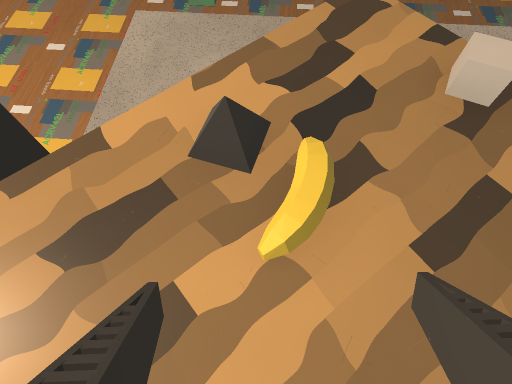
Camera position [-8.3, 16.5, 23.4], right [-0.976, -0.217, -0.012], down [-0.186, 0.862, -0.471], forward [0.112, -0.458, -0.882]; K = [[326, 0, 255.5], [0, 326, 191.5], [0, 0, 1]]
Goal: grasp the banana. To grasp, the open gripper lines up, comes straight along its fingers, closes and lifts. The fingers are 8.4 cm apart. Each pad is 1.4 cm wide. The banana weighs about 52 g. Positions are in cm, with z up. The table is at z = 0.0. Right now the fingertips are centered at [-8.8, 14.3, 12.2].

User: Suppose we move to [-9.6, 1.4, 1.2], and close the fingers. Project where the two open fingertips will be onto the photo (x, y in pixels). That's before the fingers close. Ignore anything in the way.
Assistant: [263, 164] and [367, 161]

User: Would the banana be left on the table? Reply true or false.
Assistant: false

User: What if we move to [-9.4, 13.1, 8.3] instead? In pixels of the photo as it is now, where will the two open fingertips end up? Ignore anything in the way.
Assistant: [206, 292] and [391, 285]

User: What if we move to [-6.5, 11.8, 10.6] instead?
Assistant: [140, 235] and [342, 227]

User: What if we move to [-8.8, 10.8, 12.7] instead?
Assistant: [190, 200] and [419, 192]

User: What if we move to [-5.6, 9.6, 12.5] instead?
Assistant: [125, 161] and [335, 153]
